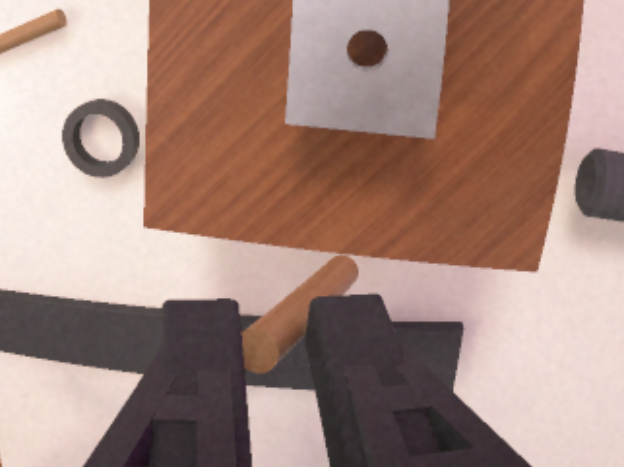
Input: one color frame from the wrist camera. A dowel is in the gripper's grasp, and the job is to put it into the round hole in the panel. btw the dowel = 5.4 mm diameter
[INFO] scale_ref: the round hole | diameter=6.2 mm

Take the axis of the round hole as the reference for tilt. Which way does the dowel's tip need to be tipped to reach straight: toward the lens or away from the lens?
Toward the lens, by 10°.

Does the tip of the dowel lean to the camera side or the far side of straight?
It leans to the far side, by 10°.

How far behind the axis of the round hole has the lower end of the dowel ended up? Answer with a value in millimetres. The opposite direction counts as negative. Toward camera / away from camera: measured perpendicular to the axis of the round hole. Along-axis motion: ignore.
34

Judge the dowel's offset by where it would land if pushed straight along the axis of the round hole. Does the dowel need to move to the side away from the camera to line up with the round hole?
No

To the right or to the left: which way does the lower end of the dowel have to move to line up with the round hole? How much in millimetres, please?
Right, 4 mm

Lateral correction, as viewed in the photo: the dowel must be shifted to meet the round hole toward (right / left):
Right

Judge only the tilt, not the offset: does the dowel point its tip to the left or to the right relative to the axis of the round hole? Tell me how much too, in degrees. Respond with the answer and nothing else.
Right, 14 degrees

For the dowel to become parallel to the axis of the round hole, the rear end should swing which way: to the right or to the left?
Right

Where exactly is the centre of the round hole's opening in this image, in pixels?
(367, 50)

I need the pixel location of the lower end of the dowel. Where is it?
(342, 271)

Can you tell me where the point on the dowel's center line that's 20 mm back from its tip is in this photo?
(299, 311)

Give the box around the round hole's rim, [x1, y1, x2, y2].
[346, 29, 388, 71]

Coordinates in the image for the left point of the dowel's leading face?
(326, 270)

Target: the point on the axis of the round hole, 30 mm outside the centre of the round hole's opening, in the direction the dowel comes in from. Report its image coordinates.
(375, 84)

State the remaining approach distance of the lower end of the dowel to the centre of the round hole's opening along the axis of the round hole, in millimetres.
Can't tell exactly when looking along the axis: about 0 to 9 mm. A side view would settle it.

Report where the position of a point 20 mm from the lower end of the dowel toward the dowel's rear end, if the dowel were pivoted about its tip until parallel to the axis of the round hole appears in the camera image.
(337, 338)

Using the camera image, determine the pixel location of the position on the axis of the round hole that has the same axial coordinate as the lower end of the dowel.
(367, 52)

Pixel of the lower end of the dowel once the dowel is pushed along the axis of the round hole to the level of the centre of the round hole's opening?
(342, 266)
